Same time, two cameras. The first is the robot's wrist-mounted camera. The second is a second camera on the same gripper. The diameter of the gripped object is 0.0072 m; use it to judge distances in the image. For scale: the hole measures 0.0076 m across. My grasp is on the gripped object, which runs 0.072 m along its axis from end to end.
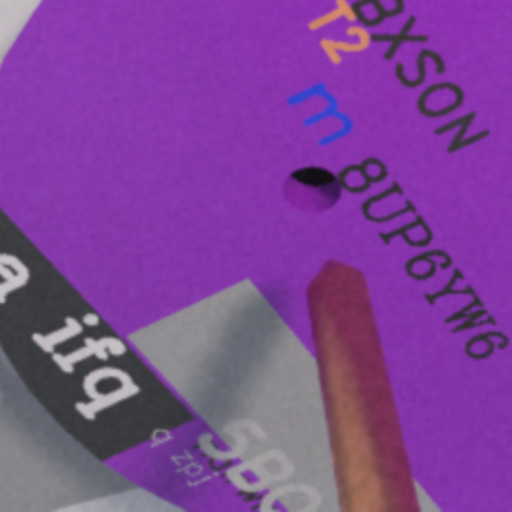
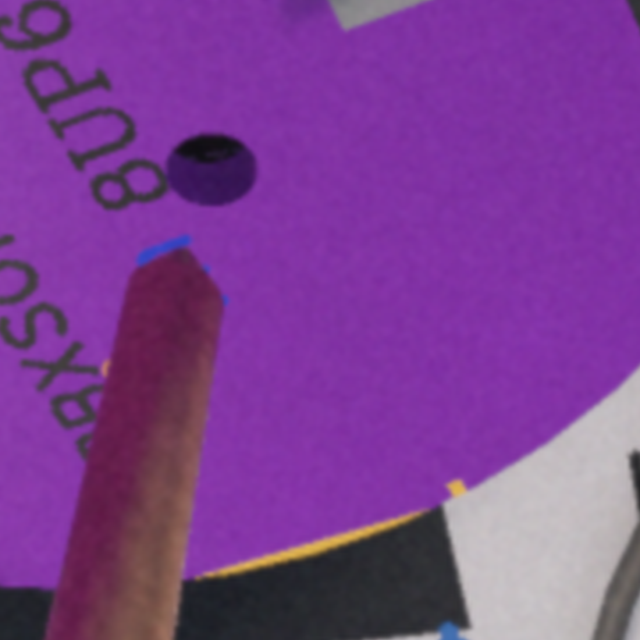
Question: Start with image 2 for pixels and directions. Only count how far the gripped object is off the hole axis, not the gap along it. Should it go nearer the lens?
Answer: No
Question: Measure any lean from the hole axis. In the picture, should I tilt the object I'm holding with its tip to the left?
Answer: Yes
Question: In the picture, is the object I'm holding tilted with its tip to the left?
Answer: No
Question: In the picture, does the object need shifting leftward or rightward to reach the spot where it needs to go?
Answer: It needs shifting rightward.
